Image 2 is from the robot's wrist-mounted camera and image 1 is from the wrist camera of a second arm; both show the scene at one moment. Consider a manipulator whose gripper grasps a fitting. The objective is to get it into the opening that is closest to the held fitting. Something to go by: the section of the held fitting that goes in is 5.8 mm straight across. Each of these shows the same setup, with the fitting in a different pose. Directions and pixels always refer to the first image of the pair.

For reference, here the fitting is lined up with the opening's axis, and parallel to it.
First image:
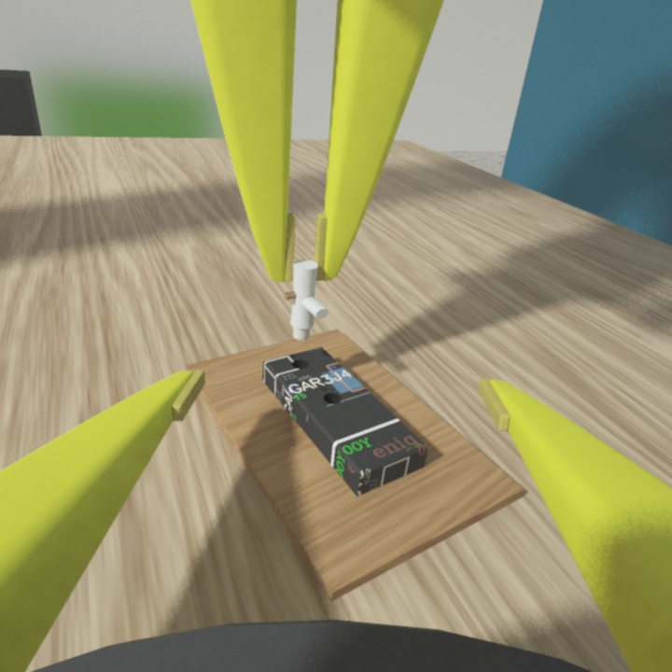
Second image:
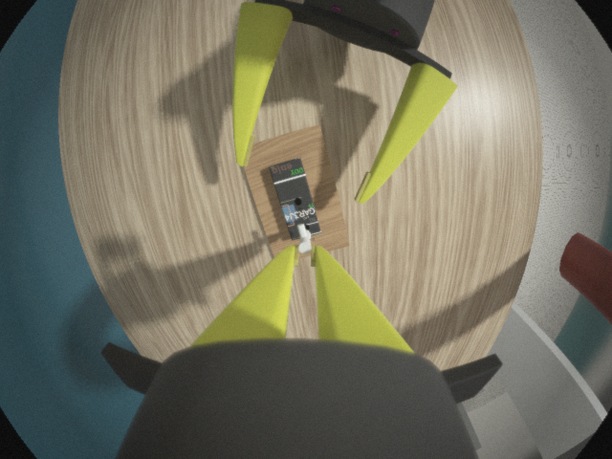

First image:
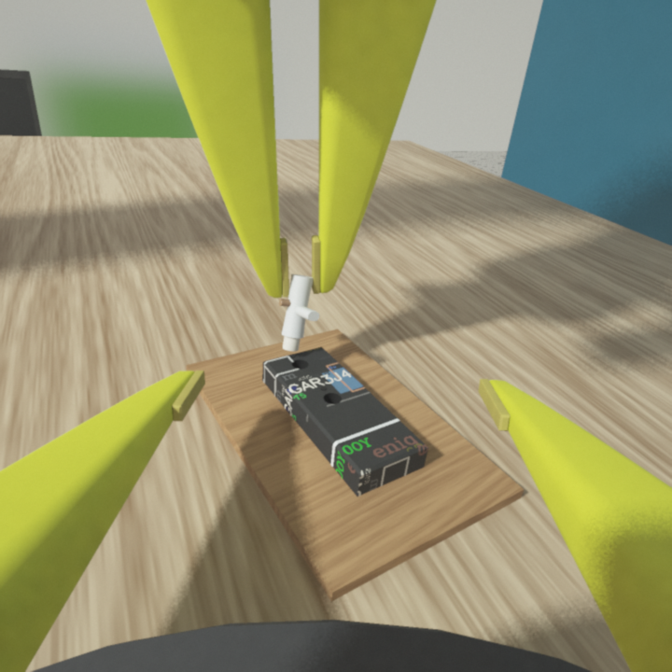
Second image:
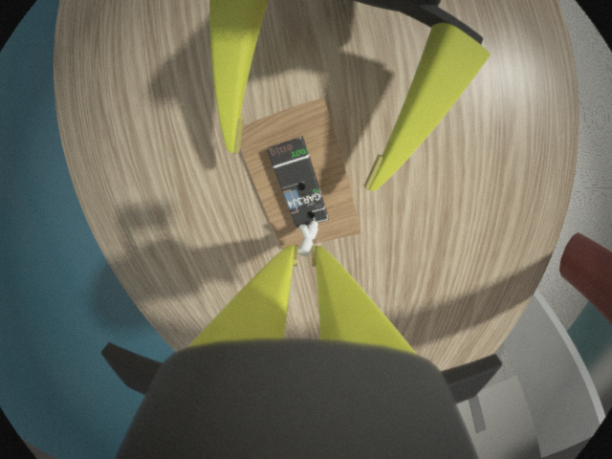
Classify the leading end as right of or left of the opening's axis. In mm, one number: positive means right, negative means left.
-4

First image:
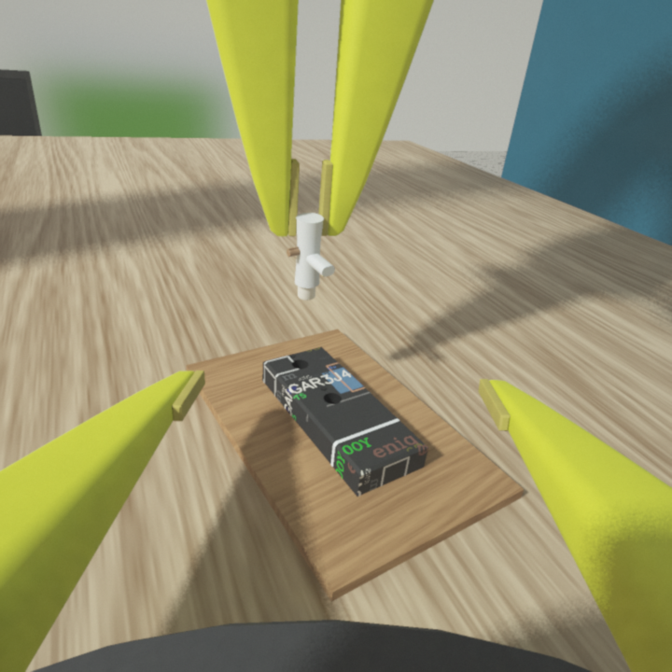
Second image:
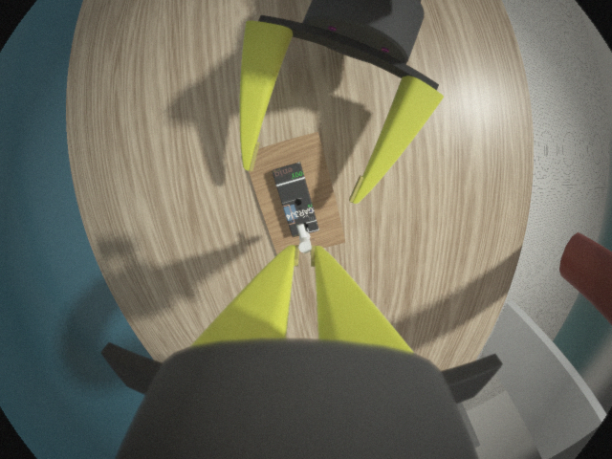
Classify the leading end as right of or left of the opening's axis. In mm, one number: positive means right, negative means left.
1
